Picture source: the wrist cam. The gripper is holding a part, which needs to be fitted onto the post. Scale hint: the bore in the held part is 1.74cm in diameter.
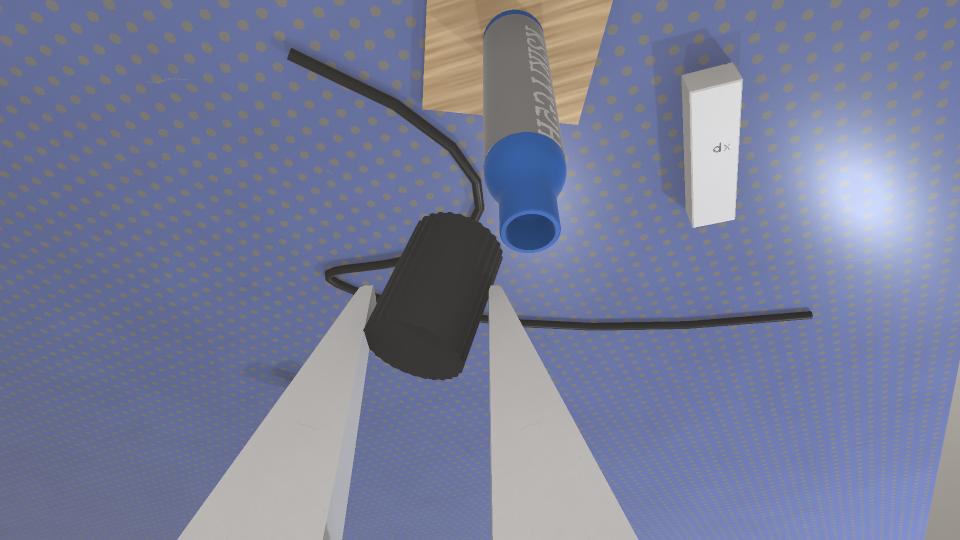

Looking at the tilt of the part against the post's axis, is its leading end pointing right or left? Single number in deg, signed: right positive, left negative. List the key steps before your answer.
Leading end at [458, 245]
30 mm back along its center line: [415, 344]
If it were straight, that would be at [454, 344]
The difference has a component of 39.9 px left
At about 4.58 px/mm, that's 39.9 / 4.58 = 8.7 mm
Its back end leans asin(8.7 / 30) = 17° that way, so its leading end points right
Answer: 17
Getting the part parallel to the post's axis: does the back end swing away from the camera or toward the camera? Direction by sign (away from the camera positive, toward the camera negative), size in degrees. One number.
-3
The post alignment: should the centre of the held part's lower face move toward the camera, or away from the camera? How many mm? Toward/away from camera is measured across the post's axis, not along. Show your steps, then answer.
Leading end at [458, 245], post at [530, 232]
Gap along the axis ≈ 4.8 mm
Pushed straight on, it lands at [458, 232]
Its miss has a component of 2.0 px toward the camera
Scale that way ≈ 2.81 px/mm
Offset = 2.0 / 2.81 = 0.7 mm
Answer: 0.7 mm away
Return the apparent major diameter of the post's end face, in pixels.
61
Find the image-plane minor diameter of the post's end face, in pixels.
44
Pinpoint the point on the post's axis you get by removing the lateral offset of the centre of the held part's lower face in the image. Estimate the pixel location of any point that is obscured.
[531, 245]
